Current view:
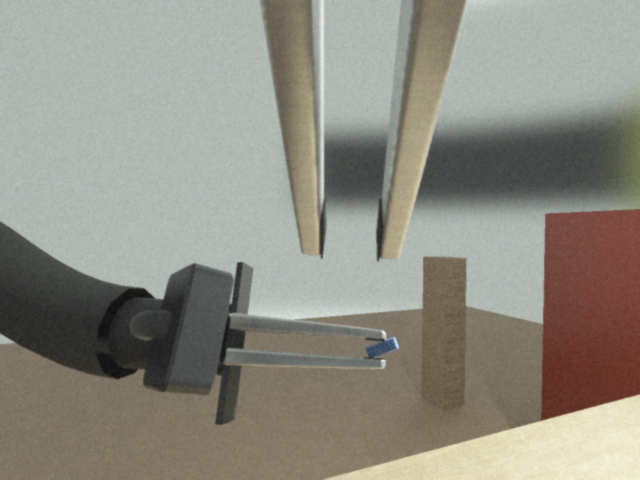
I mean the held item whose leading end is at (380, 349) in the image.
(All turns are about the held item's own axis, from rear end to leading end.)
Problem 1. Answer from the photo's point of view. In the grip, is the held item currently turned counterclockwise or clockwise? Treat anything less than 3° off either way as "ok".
Counterclockwise
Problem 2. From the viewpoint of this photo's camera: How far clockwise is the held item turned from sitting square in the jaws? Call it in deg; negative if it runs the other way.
-22
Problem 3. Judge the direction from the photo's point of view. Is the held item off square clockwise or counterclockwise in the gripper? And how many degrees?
Counterclockwise, 22°
